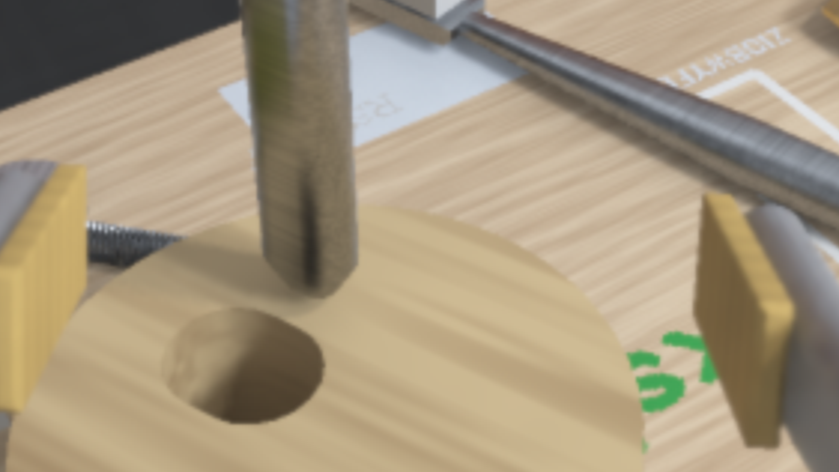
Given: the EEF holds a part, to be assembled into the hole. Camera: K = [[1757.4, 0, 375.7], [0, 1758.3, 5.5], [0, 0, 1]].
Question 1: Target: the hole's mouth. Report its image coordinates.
(242,364)
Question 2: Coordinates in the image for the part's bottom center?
(312,279)
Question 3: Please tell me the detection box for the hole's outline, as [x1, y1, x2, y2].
[161, 308, 323, 424]
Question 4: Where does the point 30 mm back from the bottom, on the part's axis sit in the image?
(297,63)
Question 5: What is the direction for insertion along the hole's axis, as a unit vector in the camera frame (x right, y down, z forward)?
[0.05, 0.81, 0.58]
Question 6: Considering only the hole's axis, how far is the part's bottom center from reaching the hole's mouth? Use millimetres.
2.3 mm
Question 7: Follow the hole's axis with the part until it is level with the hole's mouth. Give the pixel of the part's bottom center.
(313,294)
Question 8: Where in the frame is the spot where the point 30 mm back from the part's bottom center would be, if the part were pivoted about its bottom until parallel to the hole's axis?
(289,60)
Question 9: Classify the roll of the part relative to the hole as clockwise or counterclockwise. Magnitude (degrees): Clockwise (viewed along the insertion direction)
0°
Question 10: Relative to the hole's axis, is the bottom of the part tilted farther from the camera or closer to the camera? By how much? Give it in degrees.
Farther, 1°
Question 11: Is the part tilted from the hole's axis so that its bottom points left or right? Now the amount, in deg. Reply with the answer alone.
Left, 1°
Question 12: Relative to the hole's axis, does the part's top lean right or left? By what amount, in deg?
Right, 1°
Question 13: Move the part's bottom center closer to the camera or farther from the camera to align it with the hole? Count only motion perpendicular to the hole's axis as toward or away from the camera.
Closer
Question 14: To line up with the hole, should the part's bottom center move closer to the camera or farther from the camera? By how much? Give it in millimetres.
Closer, 8.8 mm
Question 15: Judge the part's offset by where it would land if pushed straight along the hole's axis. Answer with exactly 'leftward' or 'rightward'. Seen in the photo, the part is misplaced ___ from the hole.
rightward
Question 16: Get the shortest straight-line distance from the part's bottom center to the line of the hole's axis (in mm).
12.2 mm
